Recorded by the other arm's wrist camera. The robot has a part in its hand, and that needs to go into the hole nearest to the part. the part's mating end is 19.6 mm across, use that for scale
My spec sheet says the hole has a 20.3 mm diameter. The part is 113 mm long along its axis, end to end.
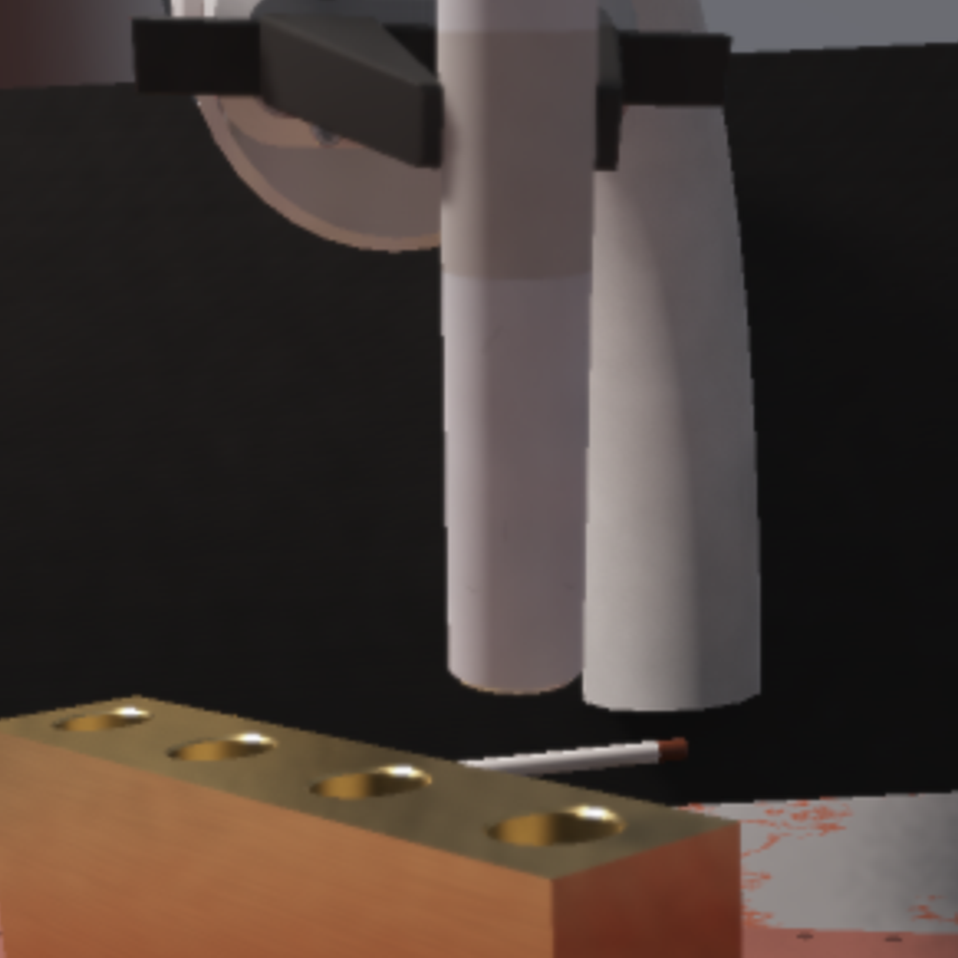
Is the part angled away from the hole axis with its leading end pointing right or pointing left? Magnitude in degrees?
Left, 3 deg
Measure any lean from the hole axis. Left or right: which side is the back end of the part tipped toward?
Right
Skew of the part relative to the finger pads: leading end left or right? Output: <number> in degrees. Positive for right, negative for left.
2
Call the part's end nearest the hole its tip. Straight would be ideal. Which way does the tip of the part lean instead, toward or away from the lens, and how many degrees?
Away from the lens, 11°
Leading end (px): [516, 671]
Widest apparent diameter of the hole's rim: 134 px
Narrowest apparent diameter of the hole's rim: 35 px
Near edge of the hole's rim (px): [555, 843]
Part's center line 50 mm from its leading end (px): [517, 315]
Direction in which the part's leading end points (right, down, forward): [0.01, 0.89, 0.45]
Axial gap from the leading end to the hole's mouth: 23.7 mm
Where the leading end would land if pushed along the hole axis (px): [523, 828]
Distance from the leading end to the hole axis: 4.7 mm
